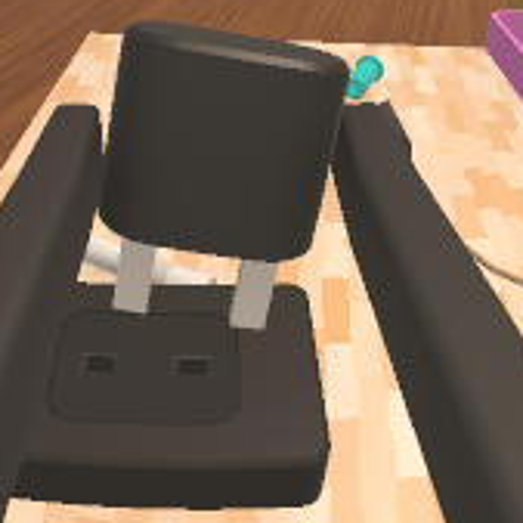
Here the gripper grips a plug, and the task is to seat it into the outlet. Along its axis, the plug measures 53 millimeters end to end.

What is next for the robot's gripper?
Tilt the plug's upper end 12° to the left and 14° toward the viewer, pivoting on its bottom. Shift the plug 10 mm to the left and 17 mm away from the viewer. Then slide it straight in.
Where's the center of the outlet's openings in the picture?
[145, 364]
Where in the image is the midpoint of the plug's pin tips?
[188, 316]
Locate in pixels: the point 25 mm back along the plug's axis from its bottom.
[210, 197]
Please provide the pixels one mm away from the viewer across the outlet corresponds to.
3.2
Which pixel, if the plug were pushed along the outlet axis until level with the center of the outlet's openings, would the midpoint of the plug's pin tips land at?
[193, 417]
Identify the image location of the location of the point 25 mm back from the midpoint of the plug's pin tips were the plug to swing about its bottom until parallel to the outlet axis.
[182, 215]
